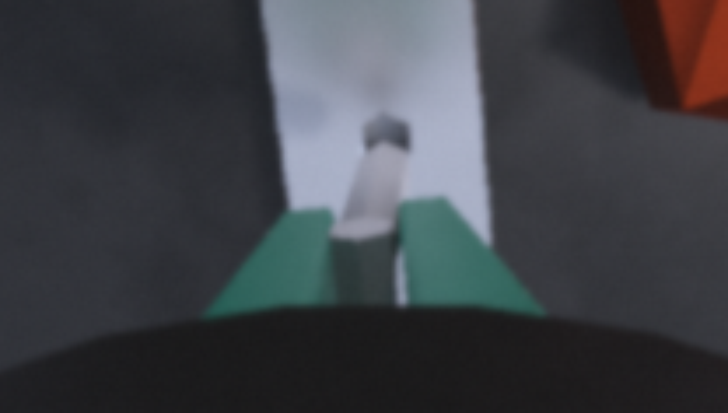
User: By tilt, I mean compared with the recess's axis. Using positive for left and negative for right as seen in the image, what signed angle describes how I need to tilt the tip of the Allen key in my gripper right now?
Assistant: 4.7°

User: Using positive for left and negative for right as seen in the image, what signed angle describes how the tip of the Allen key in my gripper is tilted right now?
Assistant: -4.7°

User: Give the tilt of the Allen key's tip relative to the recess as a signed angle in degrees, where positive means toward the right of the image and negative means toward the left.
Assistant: +4.7°

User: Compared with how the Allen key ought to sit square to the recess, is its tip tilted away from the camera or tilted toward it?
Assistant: Away from the camera

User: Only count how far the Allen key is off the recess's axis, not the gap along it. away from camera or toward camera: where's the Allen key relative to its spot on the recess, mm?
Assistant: toward camera, 3 mm

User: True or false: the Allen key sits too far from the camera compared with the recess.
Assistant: False
